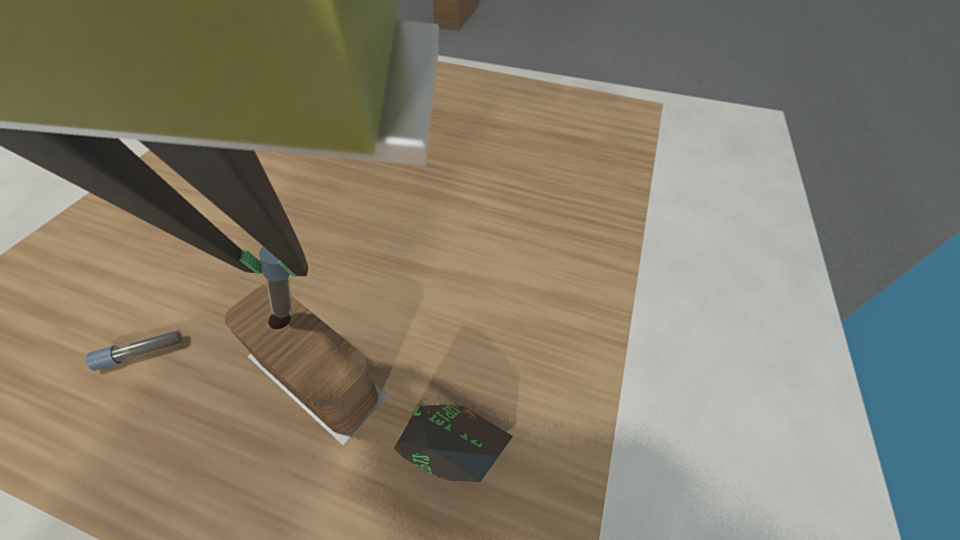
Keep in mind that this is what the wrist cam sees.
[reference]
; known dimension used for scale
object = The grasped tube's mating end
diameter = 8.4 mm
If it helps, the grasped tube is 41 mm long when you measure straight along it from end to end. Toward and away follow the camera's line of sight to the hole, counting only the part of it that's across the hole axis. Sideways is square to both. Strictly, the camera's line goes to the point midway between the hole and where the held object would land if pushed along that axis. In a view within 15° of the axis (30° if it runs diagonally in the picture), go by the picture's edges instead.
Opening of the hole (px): (279, 319)
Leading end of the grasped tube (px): (282, 309)
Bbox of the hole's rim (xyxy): [268, 310, 291, 329]
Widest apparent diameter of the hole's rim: 24 px
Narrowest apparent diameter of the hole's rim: 18 px
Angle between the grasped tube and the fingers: 21°
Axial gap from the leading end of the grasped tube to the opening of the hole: 7.6 mm
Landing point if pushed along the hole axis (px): (287, 318)

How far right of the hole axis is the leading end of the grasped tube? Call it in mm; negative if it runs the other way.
2.9

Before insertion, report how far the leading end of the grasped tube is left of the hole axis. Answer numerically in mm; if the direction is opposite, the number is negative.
-2.9

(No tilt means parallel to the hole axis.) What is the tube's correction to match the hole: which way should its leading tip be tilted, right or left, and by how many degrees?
Right, 11 degrees
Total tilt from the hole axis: 13°
